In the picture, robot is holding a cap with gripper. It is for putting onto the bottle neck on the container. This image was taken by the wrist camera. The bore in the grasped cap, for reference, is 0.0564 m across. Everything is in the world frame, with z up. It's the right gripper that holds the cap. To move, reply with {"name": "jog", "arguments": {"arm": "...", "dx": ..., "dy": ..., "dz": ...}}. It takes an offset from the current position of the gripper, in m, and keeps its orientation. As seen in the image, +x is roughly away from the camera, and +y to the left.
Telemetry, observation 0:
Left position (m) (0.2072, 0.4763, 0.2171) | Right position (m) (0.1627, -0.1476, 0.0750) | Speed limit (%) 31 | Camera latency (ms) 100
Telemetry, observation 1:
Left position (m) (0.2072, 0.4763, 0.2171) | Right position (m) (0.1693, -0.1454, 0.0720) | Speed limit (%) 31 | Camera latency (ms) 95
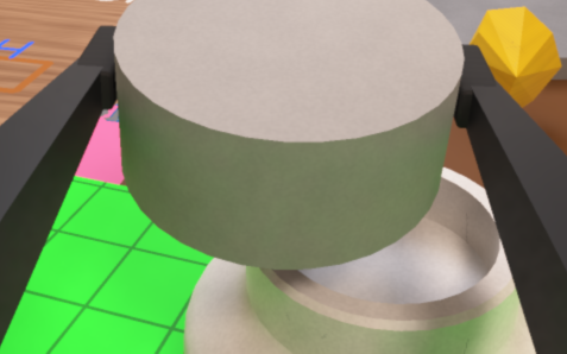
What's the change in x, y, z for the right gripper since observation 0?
(0.0066, 0.0022, -0.0030)
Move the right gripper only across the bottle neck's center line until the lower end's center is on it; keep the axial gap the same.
{"name": "jog", "arguments": {"arm": "right", "dx": -0.0036, "dy": -0.0203, "dz": 0.0000}}
